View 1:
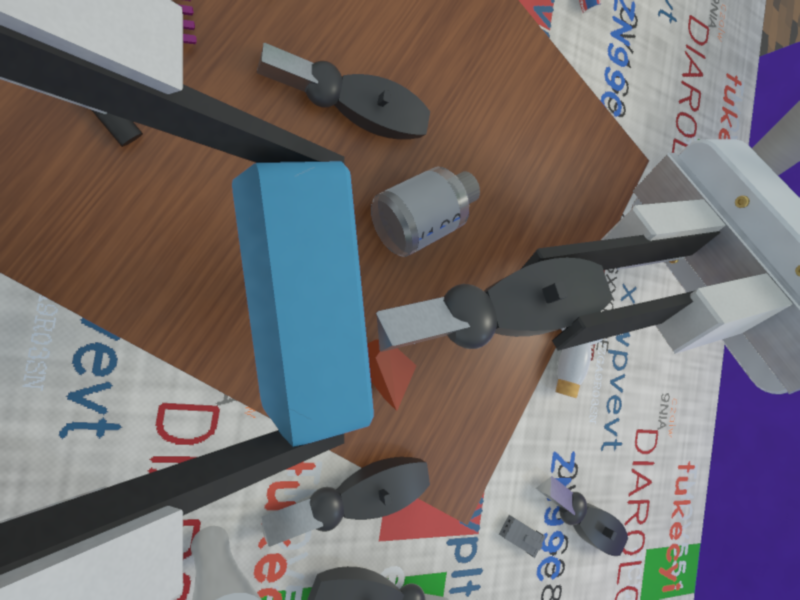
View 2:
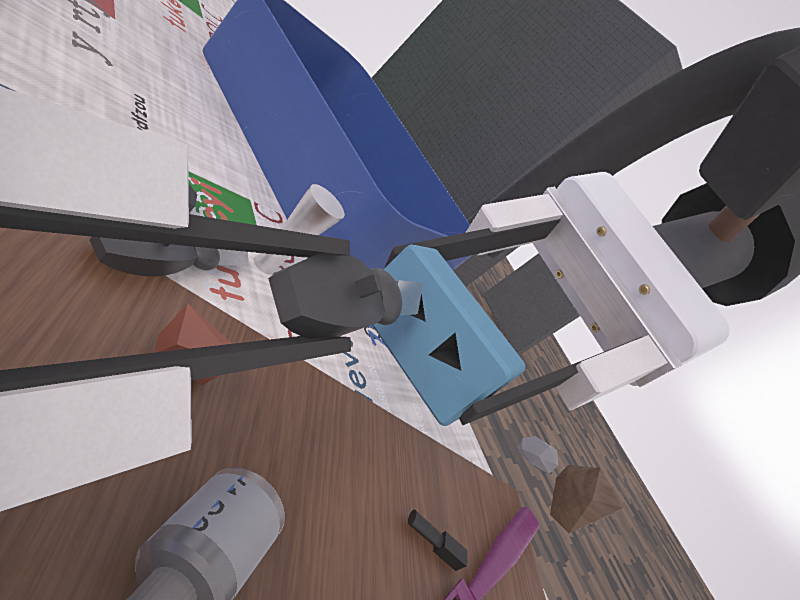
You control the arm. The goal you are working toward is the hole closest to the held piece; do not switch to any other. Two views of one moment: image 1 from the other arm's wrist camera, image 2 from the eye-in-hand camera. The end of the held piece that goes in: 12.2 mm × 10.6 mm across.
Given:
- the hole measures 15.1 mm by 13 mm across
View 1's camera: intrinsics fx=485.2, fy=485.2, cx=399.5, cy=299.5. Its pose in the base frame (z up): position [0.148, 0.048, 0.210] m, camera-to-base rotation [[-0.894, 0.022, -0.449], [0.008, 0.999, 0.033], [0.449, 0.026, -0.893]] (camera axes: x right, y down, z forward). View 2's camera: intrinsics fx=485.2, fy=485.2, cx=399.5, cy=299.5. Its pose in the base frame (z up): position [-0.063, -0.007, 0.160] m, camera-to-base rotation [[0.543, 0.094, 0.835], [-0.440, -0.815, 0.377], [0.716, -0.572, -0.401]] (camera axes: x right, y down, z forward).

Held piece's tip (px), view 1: (382, 336)
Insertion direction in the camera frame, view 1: [-0.88, 0.15, -0.44]
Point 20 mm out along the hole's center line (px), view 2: (387, 305)
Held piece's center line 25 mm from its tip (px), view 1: (462, 317)
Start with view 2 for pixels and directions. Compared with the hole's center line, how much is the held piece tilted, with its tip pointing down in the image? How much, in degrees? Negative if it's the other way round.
0
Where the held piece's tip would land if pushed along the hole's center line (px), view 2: (422, 296)
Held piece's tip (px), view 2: (412, 296)
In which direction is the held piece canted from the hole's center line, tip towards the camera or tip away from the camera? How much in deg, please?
5 deg away
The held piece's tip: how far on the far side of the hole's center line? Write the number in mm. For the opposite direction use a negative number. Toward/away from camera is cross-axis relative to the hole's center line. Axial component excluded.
-4
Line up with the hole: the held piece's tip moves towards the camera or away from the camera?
Away
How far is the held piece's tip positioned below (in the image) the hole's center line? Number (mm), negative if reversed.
-3
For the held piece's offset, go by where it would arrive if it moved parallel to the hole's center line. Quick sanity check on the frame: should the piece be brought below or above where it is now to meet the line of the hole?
Below
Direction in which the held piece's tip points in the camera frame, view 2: [0.40, -0.01, 0.92]
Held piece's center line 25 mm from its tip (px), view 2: (383, 296)
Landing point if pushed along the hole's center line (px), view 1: (354, 342)
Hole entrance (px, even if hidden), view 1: (347, 338)
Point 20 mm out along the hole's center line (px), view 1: (411, 326)
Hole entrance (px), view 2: (413, 304)
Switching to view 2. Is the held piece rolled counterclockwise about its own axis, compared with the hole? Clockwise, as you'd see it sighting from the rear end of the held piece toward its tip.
No
